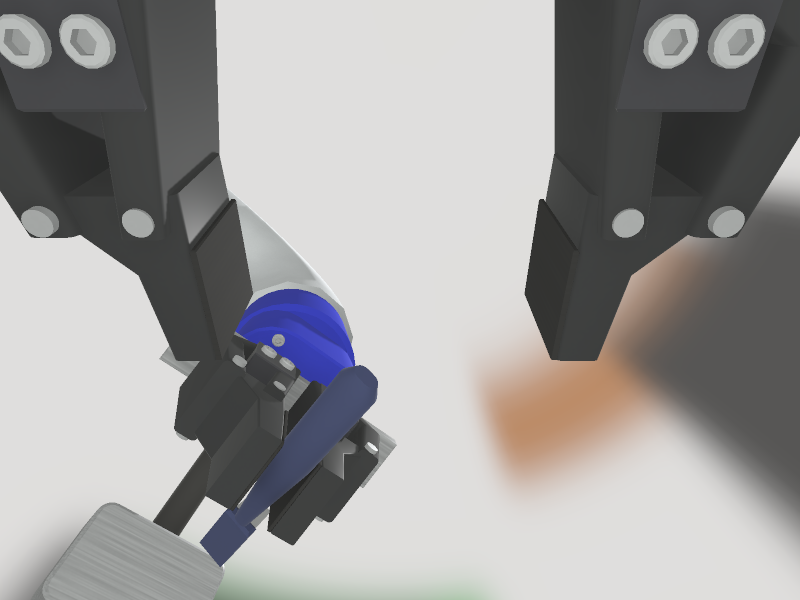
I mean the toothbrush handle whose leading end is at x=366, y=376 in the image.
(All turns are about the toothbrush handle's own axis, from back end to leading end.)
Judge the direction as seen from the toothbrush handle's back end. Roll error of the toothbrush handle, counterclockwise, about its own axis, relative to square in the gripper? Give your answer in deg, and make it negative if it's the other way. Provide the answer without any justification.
23

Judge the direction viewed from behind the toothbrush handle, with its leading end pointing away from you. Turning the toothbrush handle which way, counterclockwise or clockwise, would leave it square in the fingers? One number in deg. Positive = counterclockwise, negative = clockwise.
-23

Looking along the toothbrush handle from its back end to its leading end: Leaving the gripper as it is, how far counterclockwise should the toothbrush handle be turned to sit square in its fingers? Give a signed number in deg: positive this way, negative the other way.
-23
